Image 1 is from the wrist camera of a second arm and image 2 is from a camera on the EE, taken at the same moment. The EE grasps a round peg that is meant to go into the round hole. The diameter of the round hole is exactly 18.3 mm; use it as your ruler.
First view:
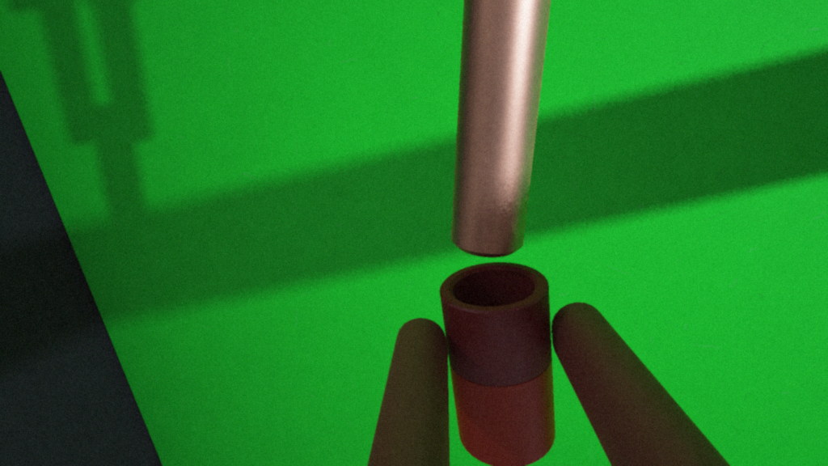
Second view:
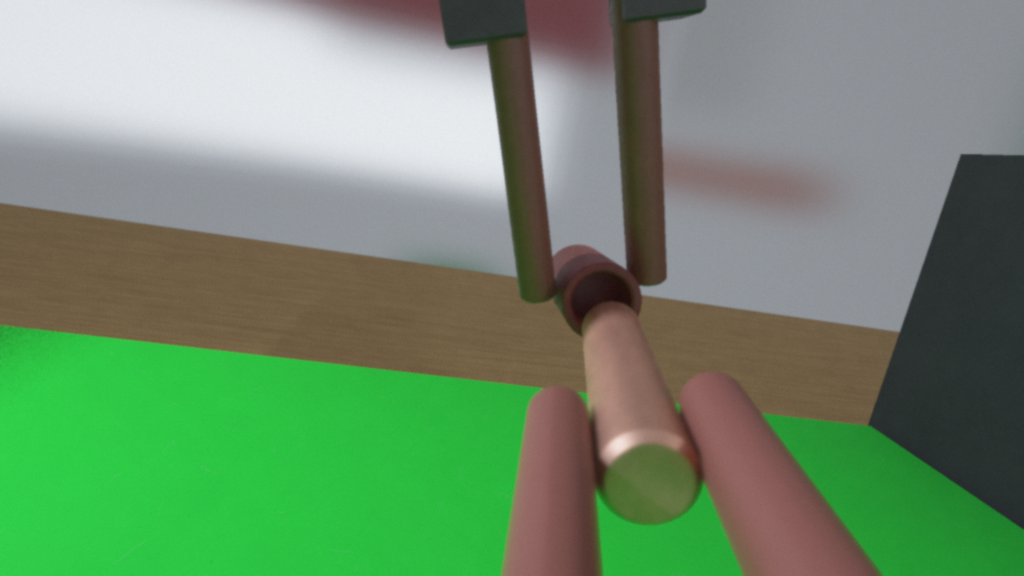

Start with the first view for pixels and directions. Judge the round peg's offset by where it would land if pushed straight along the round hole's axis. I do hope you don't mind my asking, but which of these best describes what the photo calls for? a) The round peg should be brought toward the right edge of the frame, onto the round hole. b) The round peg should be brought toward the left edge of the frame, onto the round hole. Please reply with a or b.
a

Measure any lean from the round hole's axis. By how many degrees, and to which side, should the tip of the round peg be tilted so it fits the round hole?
9° to the right

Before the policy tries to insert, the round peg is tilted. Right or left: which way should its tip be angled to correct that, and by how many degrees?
Right, 9 degrees

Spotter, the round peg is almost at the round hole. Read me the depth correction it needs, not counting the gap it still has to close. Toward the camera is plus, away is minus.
+6 mm

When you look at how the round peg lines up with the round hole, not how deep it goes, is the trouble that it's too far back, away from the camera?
Yes

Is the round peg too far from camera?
Yes
